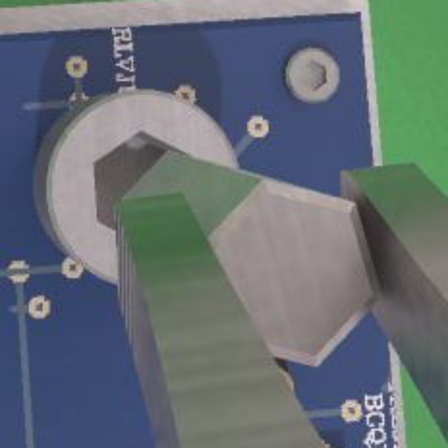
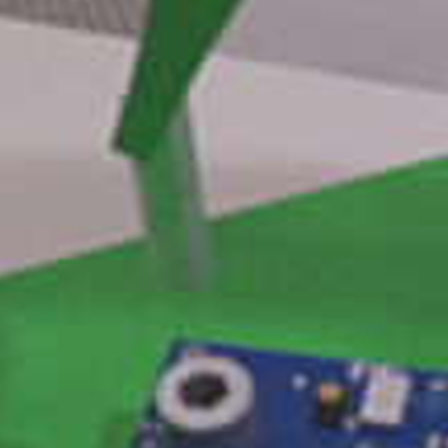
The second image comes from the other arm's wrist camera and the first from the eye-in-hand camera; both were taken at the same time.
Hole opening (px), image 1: (145, 188)
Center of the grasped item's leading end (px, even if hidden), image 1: (185, 217)
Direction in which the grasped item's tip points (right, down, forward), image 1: [-0.06, 0.08, 0.99]
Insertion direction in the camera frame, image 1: [-0.09, 0.10, 0.99]
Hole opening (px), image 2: (203, 390)
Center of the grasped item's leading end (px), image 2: (182, 276)
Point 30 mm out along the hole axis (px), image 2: (178, 250)
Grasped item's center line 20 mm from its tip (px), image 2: (164, 168)
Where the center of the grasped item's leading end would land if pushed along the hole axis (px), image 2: (204, 398)
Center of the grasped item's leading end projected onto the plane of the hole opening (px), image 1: (125, 198)

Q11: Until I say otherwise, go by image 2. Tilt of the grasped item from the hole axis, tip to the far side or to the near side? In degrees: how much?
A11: Far side, 2°

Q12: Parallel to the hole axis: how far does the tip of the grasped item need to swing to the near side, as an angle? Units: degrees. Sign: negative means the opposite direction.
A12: +2

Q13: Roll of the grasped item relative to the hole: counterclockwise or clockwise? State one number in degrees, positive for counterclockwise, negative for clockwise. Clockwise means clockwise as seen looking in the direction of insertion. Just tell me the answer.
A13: +12

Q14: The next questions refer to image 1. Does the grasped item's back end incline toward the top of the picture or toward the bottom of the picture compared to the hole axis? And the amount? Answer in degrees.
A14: Down, 1°
